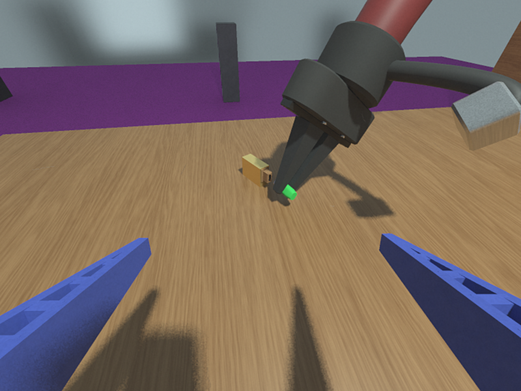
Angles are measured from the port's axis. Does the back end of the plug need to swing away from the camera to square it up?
Yes
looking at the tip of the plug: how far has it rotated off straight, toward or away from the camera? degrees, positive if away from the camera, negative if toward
+5°
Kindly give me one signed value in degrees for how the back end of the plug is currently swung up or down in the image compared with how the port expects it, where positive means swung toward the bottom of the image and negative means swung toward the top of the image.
+5°
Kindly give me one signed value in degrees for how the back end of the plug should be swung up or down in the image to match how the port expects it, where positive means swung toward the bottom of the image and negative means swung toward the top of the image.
-5°
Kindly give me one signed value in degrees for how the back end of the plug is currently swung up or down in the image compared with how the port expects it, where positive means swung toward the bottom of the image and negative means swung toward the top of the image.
+5°
